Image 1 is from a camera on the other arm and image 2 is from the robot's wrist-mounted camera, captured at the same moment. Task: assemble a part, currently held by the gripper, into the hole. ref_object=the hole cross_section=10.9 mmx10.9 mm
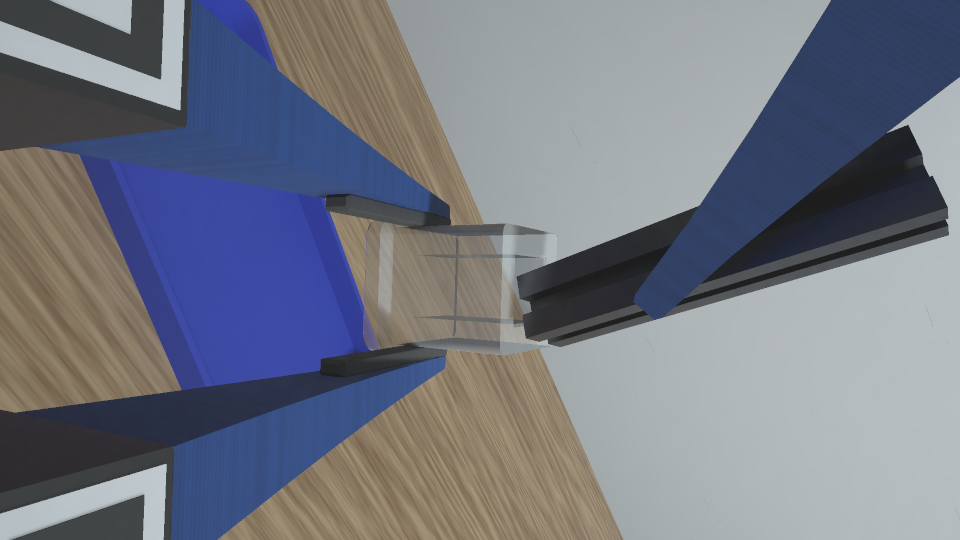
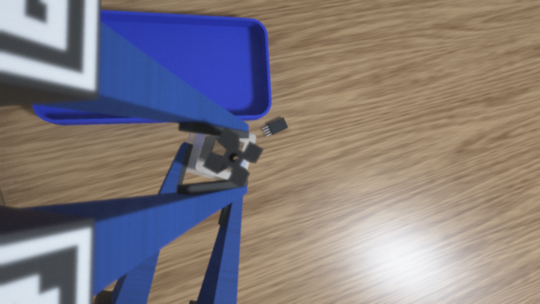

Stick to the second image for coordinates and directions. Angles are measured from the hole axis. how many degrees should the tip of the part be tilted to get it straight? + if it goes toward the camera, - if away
+19.7°

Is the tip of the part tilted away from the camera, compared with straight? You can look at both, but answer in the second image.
Yes

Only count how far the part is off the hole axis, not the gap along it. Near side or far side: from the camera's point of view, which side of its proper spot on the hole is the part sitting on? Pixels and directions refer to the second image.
Far side

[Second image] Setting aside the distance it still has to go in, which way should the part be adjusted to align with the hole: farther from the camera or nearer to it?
Nearer

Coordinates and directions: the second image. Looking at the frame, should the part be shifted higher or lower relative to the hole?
Higher

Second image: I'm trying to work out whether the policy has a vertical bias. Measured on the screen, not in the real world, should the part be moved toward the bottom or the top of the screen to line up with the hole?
Top

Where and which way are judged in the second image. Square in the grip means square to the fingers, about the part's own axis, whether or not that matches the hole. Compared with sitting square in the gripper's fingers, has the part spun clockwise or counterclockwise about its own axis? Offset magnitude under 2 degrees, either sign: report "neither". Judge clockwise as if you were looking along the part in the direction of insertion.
Clockwise

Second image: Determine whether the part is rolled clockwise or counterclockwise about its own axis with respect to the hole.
Clockwise

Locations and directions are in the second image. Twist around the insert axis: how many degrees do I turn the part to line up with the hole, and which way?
12.7°, counterclockwise

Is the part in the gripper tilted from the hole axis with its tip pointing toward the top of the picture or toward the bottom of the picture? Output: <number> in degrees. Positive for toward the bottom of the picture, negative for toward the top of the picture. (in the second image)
1.0
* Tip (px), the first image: (538, 312)
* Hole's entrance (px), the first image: (531, 289)
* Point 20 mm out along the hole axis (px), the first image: (655, 293)
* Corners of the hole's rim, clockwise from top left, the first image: (516, 254), (545, 258), (544, 321), (514, 324)
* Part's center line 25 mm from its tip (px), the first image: (693, 260)
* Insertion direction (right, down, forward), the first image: [-0.85, -0.01, 0.52]
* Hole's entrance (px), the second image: (227, 151)
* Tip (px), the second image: (236, 159)
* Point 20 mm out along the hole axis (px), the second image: (245, 151)
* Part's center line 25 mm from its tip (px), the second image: (235, 158)
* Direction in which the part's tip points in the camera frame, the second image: [-0.09, 0.02, 1.00]
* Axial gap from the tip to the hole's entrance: 2.4 mm
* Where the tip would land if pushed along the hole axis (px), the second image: (234, 159)
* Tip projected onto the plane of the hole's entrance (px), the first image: (525, 311)

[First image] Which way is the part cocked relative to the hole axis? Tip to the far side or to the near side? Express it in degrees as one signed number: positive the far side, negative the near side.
5.2
